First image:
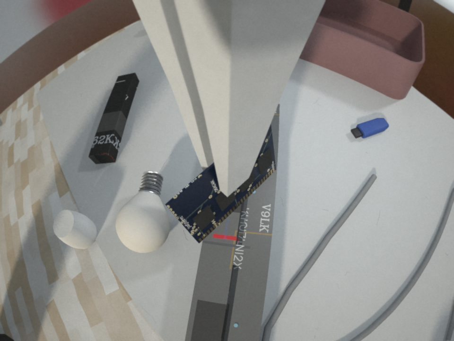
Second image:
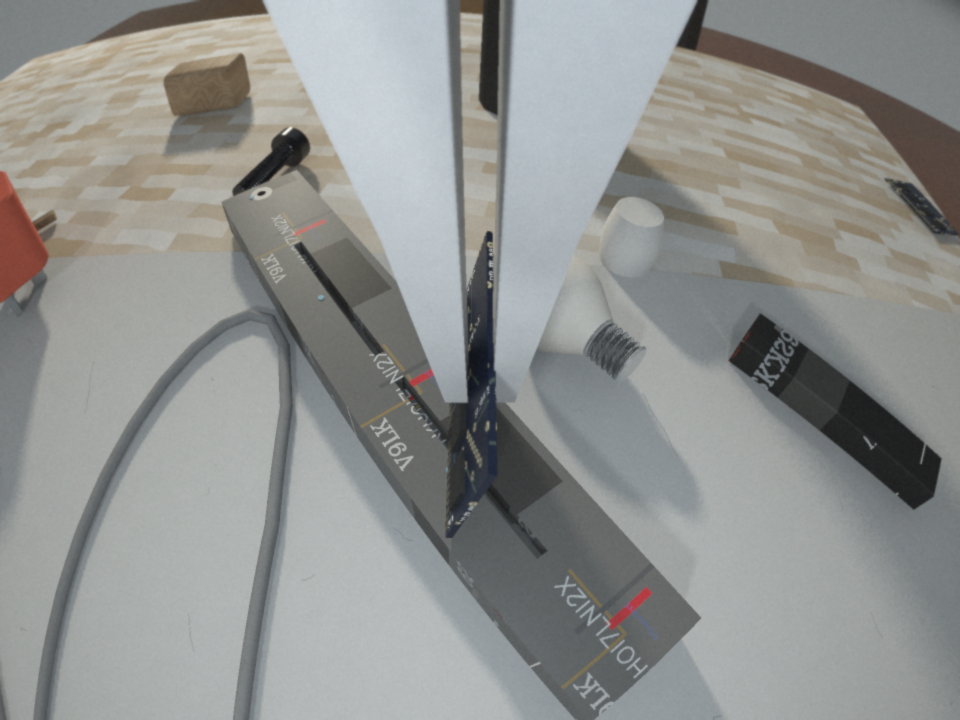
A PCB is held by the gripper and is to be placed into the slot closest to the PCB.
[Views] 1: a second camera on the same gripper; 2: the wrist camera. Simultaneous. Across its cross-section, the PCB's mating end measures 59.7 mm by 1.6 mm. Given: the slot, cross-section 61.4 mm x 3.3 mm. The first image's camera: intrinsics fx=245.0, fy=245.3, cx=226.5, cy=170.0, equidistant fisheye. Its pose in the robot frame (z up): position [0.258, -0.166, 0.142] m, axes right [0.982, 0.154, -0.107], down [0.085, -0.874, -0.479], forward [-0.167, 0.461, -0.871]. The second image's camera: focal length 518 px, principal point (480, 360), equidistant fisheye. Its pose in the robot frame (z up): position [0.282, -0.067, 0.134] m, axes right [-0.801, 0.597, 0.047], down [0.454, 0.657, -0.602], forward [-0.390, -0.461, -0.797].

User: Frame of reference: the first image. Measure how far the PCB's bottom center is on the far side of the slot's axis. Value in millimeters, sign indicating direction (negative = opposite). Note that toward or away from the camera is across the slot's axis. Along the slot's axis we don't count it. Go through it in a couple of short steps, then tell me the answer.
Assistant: The first image: bottom at (239, 204), slot at (246, 191)
The second image: bottom at (451, 425), slot at (464, 460)
Let g be the gap along the axis, d the offset away from the first image's camera, and s the offset to the right in the first image
s ≈ -4.7 mm
In the first image it looks -6.8 mm out along the axis: 0.41 g + 0.91 d + 0.04 s = -6.8
In the second image it looks 8.9 mm out along the axis: 0.44 g - 0.55 d - 0.71 s = 8.9
Solving: g = 2.3 mm, d = -8.3 mm
Answer: -8.3
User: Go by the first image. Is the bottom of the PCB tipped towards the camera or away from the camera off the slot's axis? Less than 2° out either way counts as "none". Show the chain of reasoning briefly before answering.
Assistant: If it were straight, the PCB would be seen about 21° from end-on
It's seen about 31° from end-on
Its rear end leans 31 - 21 = 10° away from the camera, so its bottom points towards the camera
Answer: towards
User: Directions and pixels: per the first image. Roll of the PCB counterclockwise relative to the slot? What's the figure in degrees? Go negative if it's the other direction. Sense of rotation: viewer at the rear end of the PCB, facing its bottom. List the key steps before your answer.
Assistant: Across its bottom, its midline runs from (199, 241) to (274, 170)
Matched to the slot, that would run from (230, 255) to (245, 162)
So it's rolled about 37° clockwise
Answer: -37
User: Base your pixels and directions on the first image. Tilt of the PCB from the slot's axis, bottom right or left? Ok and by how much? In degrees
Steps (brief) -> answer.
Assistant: Bottom at (239, 204)
10 mm back along its center line: (235, 194)
If it were straight, that would be at (237, 197)
The difference has a component of 2.0 px left
At about 1.99 px/mm, that's 2.0 / 1.99 = 1.0 mm
Its rear end leans asin(1.0 / 10) = 6° that way, so its bottom points right
Answer: right, 6°
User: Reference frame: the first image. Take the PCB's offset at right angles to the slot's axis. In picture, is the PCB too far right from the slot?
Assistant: No
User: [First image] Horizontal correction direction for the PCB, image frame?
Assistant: right
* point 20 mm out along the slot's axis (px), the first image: (244, 174)
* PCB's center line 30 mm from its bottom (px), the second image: (479, 359)
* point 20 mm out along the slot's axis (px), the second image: (466, 420)
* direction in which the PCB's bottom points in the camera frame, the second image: [-0.24, 0.56, 0.79]
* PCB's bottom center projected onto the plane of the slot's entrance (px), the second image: (451, 429)
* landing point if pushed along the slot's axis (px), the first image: (239, 205)
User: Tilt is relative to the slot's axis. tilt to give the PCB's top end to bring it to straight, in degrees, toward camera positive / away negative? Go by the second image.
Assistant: -2°
